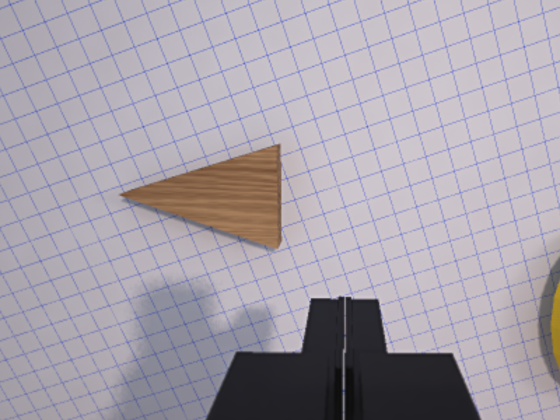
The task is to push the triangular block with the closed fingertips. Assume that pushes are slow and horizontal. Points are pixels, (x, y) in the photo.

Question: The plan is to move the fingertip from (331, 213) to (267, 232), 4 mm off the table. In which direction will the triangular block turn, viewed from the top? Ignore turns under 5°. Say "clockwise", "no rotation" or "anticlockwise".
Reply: clockwise
